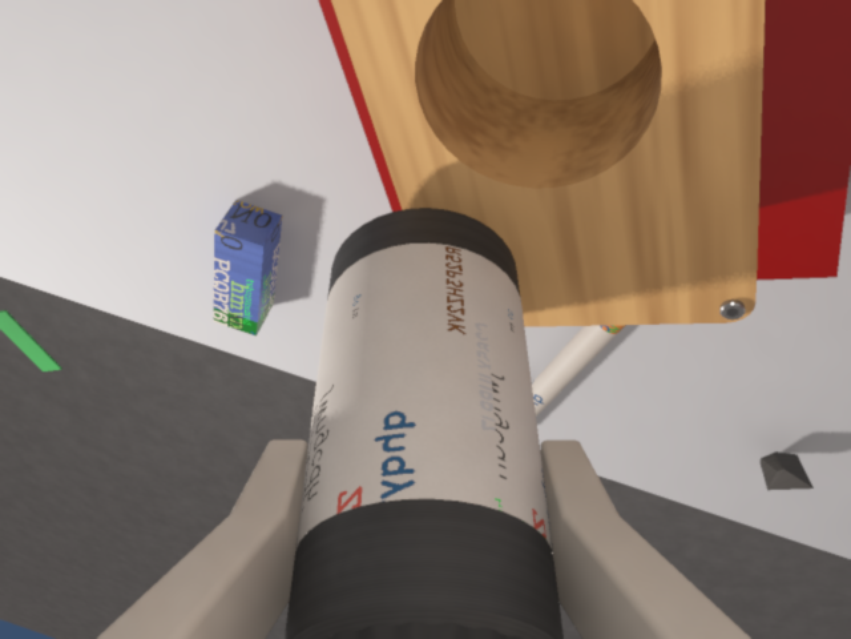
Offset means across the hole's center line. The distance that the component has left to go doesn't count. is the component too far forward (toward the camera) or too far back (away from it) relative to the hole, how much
too far back, 59 mm
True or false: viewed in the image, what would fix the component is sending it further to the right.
True
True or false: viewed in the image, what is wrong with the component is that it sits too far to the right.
False
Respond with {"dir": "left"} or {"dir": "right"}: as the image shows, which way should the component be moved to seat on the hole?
{"dir": "right"}
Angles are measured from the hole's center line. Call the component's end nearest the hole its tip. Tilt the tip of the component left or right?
Right
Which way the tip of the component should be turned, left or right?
It should be turned to the right.
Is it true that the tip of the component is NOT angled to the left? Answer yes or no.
no
